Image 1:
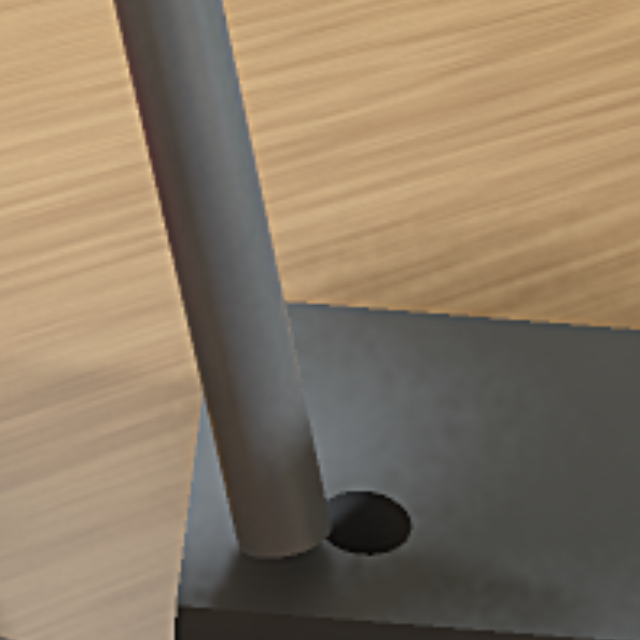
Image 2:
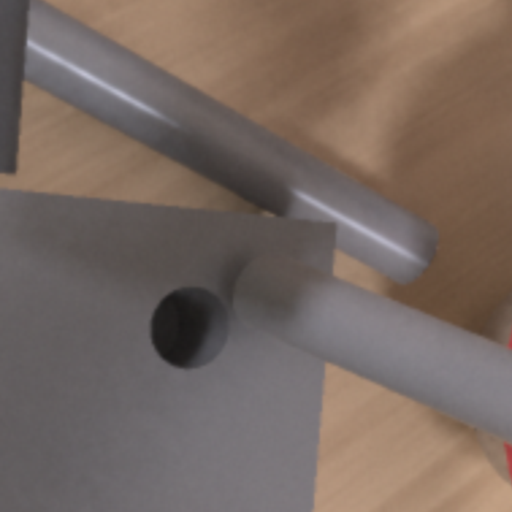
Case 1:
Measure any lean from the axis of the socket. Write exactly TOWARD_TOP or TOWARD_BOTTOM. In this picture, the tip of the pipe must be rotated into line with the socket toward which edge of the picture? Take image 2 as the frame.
TOWARD_BOTTOM

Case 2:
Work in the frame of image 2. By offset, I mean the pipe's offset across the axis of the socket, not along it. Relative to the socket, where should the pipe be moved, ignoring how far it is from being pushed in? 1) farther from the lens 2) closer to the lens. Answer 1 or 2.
2

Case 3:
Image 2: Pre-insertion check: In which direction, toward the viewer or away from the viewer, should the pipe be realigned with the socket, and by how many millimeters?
Toward the viewer, 6.0 mm

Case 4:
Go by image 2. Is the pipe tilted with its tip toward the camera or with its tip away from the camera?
It's tilted 16° with its tip toward the camera.

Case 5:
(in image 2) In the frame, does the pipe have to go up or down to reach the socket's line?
It has to go down in the frame.
